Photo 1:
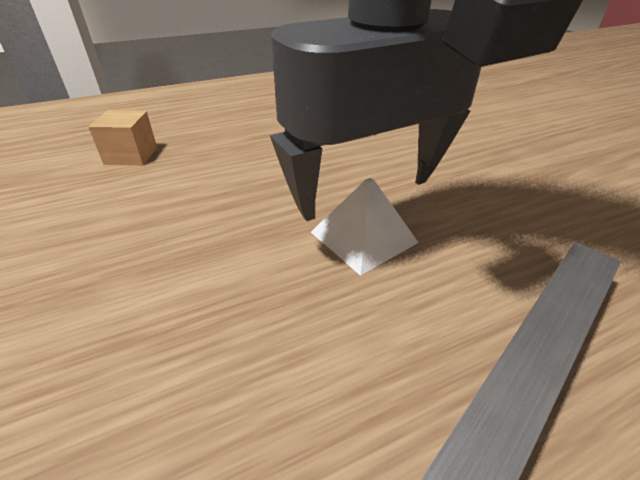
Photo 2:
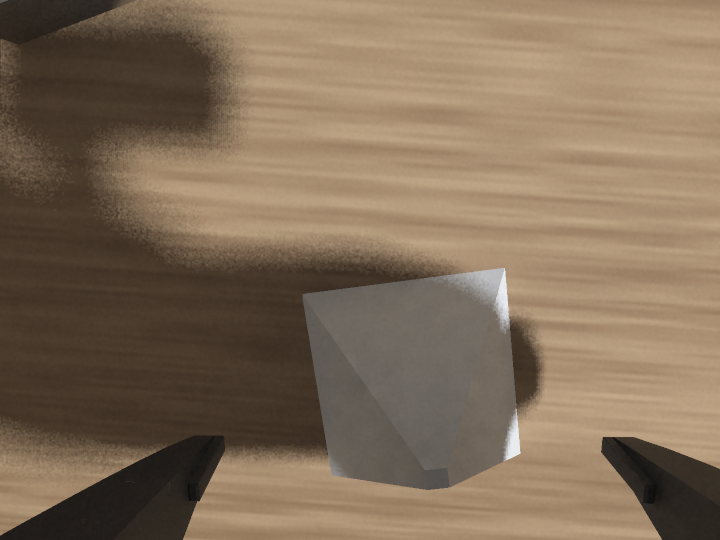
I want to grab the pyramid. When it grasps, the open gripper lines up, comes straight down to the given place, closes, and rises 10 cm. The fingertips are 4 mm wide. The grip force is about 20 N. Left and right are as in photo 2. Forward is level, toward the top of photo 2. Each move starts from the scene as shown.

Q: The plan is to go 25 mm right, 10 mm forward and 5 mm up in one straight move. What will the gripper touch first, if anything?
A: Nothing

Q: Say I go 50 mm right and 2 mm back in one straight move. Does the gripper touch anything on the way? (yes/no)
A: yes
